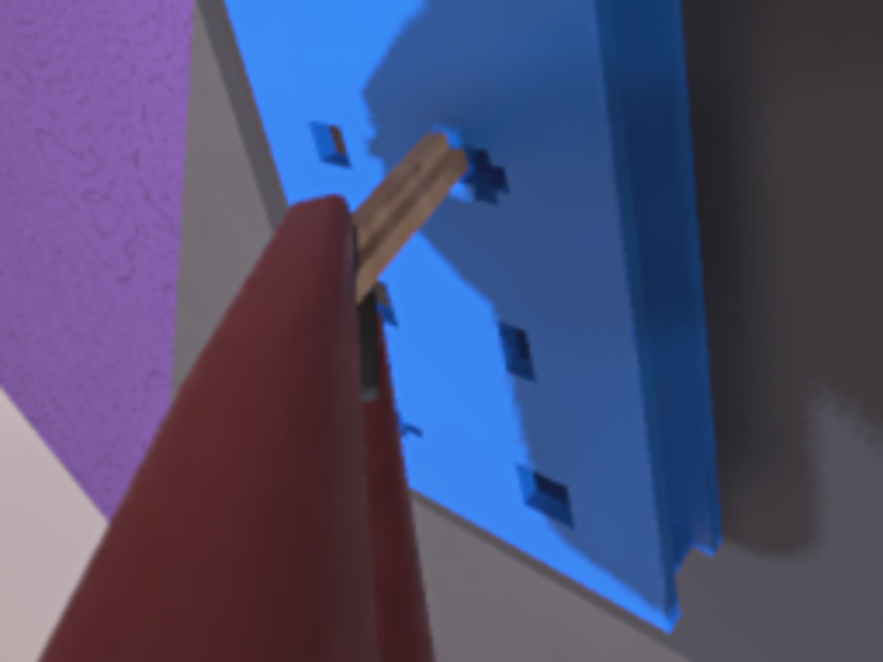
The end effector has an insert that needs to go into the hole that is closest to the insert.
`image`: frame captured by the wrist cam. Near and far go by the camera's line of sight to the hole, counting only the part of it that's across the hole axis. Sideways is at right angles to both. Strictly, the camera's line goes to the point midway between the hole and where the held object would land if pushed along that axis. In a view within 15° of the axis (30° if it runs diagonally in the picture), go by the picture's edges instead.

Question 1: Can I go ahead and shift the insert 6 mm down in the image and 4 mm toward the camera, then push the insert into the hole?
No. Tilt the insert's tail end 8 deg up in the image and 10 deg away from the camera, pivoting on its tip. Then make that move, and push it straight in.
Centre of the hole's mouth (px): (481, 175)
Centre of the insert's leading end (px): (442, 157)
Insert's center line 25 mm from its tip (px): (365, 244)
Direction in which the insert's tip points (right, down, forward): [0.48, -0.47, 0.74]
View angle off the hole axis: 49 deg
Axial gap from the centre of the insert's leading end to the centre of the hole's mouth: 1 mm
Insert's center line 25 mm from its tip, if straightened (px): (335, 236)
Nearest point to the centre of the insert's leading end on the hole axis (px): (477, 179)
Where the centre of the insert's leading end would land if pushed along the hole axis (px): (446, 154)
